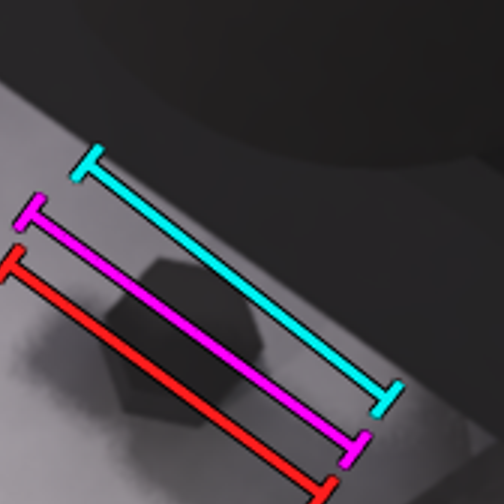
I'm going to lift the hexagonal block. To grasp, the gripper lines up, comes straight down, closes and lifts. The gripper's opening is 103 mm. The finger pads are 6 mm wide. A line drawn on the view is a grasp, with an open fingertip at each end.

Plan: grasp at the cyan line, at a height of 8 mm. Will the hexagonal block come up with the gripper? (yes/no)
no
